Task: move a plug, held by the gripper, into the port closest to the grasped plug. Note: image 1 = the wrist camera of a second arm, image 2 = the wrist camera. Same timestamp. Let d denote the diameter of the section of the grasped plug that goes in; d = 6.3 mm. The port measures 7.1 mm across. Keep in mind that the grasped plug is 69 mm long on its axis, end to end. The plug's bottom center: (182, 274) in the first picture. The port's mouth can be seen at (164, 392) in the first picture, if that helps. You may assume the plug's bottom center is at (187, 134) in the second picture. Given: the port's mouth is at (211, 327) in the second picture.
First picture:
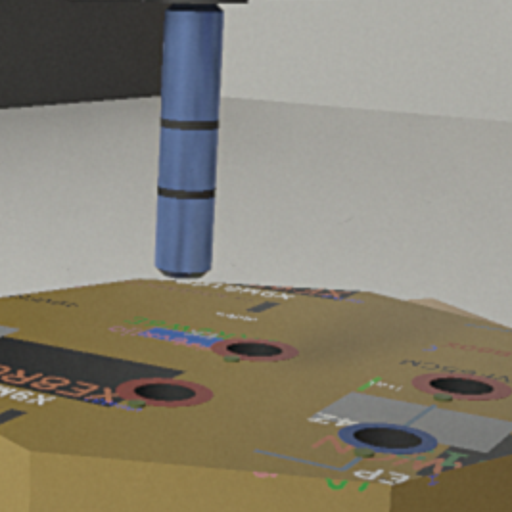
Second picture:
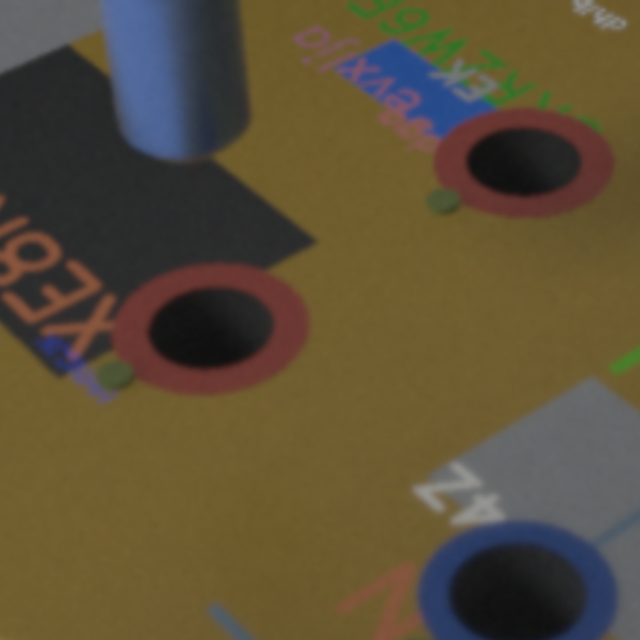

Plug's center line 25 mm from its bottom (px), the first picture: (193, 48)
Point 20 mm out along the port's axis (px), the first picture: (168, 219)
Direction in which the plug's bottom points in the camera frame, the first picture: [-0.02, 0.99, 0.16]
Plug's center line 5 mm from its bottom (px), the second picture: (175, 41)
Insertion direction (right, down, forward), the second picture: [0.02, 0.61, 0.79]
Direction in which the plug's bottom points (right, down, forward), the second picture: [0.00, 0.60, 0.80]
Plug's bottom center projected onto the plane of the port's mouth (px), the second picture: (221, 358)
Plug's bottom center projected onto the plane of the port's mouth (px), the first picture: (179, 398)
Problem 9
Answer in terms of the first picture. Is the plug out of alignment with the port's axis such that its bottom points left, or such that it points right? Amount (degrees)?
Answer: Left, 1°
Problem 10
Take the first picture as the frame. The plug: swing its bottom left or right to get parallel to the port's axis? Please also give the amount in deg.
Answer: Right, 1°
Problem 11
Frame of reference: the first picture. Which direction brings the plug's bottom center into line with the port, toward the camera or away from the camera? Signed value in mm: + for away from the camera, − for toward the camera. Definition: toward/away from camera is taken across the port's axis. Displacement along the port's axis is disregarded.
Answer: 2
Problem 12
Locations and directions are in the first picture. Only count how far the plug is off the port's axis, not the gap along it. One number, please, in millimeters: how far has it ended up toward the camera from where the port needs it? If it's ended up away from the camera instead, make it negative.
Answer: +2 mm
